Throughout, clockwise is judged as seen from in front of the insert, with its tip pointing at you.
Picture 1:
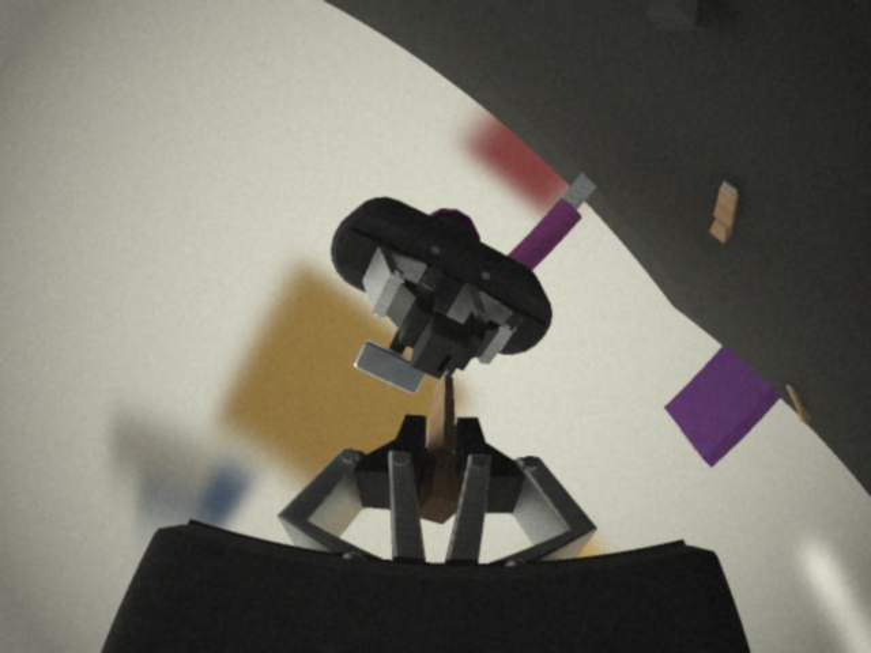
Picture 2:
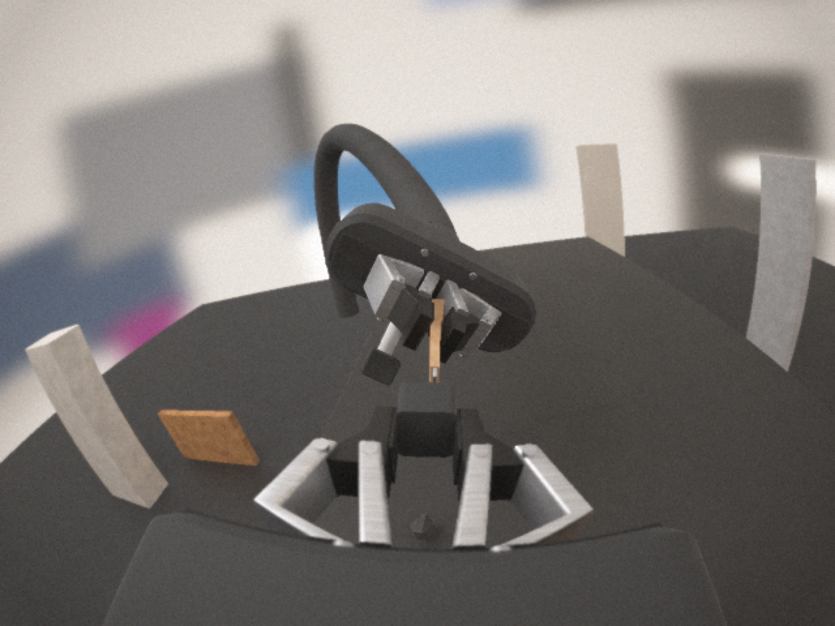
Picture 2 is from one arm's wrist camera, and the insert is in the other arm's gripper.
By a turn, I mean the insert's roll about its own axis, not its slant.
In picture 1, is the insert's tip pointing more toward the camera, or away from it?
away

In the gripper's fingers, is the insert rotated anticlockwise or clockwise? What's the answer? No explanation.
anticlockwise
